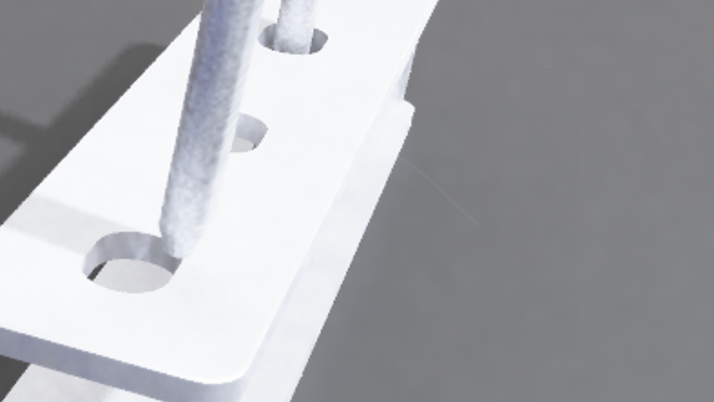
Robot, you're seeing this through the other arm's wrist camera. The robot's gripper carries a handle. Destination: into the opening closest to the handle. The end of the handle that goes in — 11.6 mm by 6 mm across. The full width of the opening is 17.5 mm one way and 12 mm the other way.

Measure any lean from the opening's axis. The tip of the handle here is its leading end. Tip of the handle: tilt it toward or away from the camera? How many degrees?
Away, 2°
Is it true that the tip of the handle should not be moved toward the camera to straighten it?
Yes
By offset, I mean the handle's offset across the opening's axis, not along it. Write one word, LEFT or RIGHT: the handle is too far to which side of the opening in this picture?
RIGHT
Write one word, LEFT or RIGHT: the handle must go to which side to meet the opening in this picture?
LEFT
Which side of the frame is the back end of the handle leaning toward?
Right
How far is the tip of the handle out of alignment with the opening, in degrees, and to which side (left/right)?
2 degrees, left
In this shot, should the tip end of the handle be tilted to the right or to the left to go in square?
It should be tilted to the right.
